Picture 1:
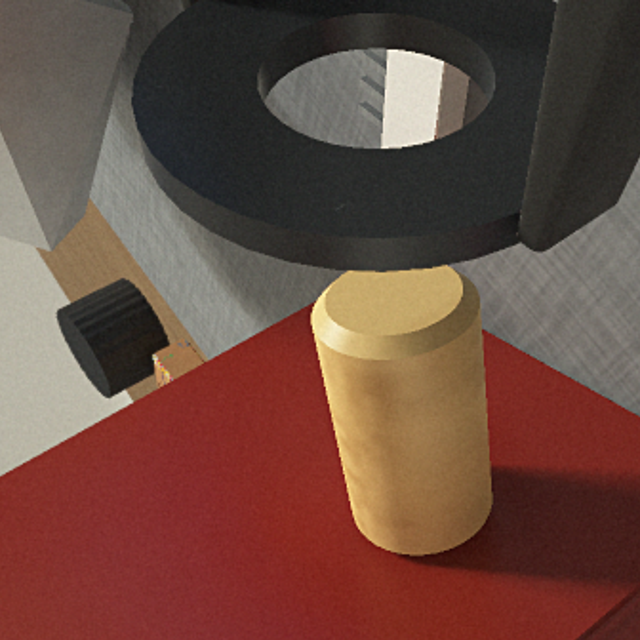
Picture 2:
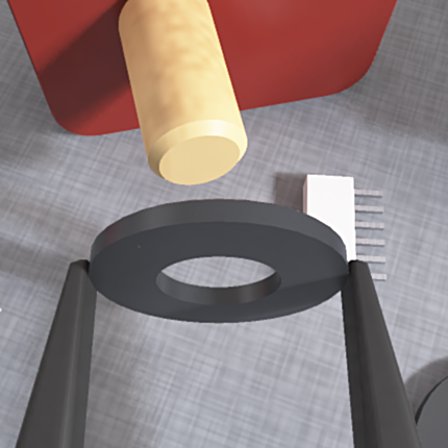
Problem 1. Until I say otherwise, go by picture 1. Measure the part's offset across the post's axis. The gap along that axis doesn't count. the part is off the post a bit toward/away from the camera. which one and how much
toward, 1.0 mm
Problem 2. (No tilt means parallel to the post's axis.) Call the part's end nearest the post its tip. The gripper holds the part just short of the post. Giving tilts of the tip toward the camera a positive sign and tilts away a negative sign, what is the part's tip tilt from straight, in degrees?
-11°
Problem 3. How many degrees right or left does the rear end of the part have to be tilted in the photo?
7° left.
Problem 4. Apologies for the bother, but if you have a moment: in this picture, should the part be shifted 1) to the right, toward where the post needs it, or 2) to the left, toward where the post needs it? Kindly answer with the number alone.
2
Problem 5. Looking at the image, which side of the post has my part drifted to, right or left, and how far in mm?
Right, 0.9 mm
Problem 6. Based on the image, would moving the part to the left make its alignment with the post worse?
No
